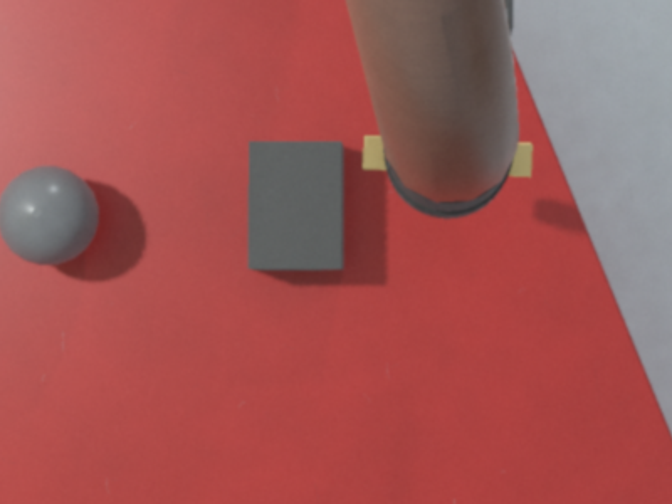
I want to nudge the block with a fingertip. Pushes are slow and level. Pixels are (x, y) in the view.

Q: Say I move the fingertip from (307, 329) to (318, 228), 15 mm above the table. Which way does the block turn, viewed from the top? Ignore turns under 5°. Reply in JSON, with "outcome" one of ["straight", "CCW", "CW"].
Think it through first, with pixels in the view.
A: In the view, it goes mostly up.
The center of mass is at (296, 206).
The push's line passes right of the center of mass.
Pushing up, right of the center of mass, turns it counterclockwise.
Answer: {"outcome": "CCW"}
